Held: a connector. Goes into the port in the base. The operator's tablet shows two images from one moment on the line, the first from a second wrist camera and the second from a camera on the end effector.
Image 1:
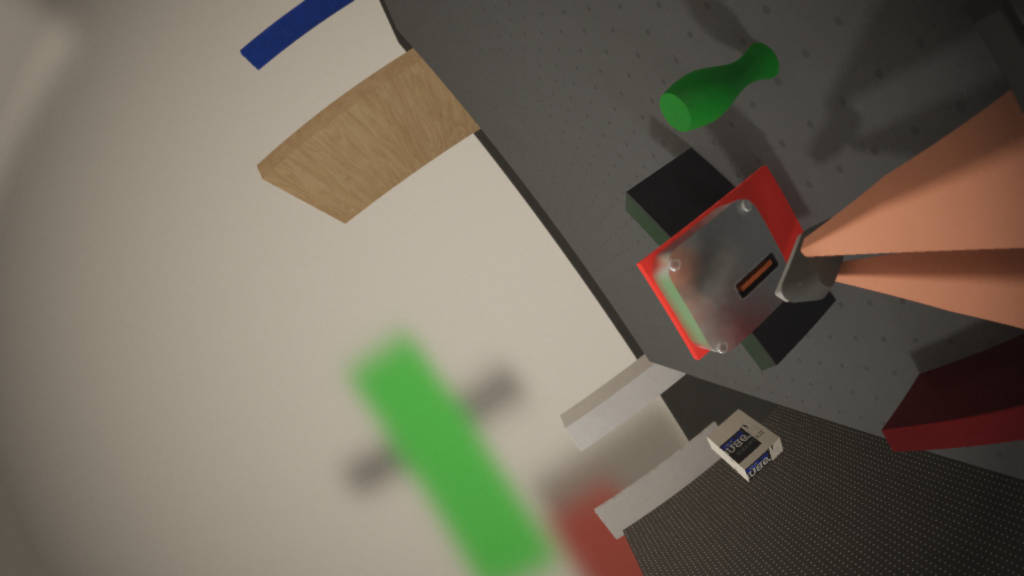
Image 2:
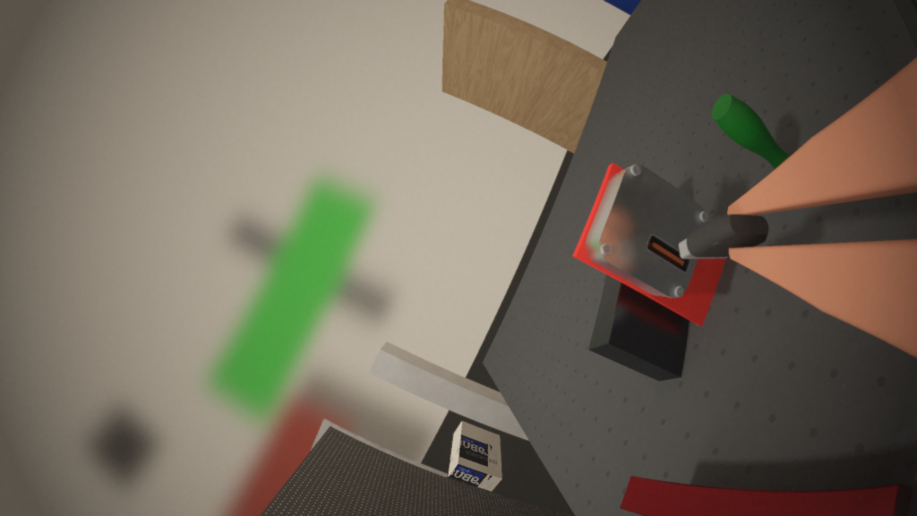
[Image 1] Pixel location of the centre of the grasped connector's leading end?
[793, 267]

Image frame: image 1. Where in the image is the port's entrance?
[758, 274]

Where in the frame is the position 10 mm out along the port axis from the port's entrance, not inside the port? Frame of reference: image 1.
[769, 274]

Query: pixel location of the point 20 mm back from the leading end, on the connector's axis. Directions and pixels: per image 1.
[814, 261]

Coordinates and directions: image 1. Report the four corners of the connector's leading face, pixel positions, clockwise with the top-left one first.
[798, 233], [811, 242], [787, 303], [773, 294]

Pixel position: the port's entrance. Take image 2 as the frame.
[669, 254]

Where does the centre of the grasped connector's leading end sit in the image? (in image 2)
[703, 250]

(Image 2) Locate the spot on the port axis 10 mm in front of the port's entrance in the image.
[679, 253]

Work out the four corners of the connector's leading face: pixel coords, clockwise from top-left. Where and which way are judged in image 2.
[677, 242], [724, 243], [727, 258], [680, 259]

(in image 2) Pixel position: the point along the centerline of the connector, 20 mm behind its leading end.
[727, 237]

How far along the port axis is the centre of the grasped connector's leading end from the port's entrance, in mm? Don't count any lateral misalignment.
28.5 mm

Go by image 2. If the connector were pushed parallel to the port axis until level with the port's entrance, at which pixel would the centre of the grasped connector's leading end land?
[671, 252]

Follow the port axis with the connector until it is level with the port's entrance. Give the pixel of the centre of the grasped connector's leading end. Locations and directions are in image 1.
[757, 270]

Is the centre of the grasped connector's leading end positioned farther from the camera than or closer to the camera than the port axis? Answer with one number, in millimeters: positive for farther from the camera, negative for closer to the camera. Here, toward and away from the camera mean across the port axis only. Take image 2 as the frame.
1.8

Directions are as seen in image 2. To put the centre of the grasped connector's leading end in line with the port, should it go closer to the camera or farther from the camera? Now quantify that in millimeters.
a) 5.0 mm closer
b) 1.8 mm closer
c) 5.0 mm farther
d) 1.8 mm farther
b

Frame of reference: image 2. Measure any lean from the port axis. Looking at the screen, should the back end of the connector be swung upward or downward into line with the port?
downward

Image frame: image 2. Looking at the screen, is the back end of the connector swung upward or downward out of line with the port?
upward

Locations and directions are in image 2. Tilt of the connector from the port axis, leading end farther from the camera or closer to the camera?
farther

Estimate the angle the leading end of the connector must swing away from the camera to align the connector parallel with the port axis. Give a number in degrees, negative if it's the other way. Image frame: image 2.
-4

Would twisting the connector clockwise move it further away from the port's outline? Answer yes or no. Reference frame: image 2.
No

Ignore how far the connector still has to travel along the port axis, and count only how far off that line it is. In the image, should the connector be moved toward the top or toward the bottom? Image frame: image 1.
Bottom

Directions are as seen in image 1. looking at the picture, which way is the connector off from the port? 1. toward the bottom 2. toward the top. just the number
2
